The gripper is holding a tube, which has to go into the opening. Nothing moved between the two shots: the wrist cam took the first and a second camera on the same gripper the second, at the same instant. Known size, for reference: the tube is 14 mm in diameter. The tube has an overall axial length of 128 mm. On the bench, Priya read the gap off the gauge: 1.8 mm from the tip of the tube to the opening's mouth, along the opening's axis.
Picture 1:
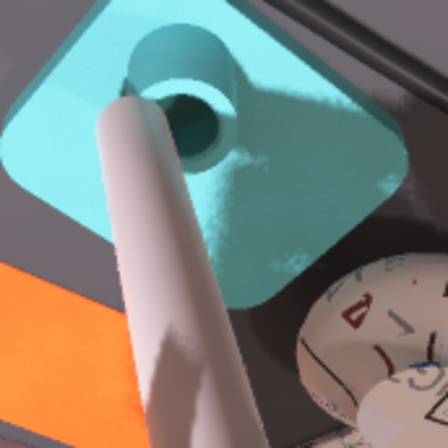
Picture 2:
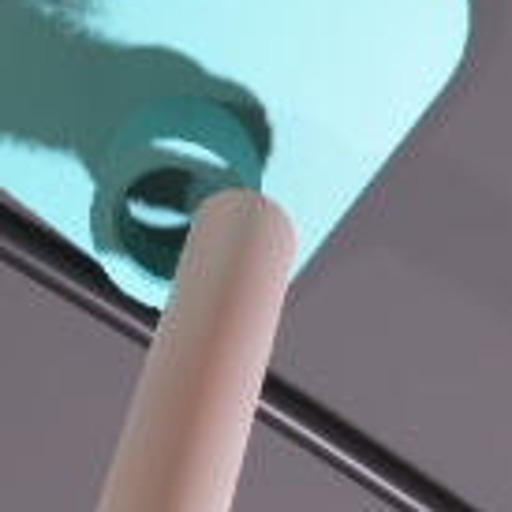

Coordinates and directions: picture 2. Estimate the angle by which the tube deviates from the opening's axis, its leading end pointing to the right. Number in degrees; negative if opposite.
4
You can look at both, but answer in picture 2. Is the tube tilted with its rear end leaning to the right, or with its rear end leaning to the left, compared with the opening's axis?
Left
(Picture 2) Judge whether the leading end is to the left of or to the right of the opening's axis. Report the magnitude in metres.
Right, 0.0093 m
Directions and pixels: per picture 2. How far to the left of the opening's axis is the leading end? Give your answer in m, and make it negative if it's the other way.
-0.0093
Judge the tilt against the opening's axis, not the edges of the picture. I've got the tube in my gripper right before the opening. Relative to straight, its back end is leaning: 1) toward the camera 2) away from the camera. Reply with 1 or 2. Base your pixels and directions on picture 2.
2
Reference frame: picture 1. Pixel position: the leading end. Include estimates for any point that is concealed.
[132, 130]
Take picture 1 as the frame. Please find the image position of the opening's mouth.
[181, 129]
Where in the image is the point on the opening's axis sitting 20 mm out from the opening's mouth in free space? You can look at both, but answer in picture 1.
[181, 192]
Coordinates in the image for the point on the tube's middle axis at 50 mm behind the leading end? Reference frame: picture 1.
[161, 250]
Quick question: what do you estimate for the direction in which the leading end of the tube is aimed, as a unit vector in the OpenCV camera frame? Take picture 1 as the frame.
[-0.12, -0.56, 0.82]
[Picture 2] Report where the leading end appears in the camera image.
[243, 239]
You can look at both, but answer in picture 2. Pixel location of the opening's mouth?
[172, 227]
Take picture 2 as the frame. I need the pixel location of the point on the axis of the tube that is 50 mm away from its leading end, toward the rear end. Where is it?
[173, 479]
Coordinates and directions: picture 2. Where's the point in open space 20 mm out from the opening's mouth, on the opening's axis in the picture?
[159, 282]
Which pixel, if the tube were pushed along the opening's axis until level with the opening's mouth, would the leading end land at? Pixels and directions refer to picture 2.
[244, 234]
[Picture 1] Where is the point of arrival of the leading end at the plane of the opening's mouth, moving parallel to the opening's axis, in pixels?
[132, 125]
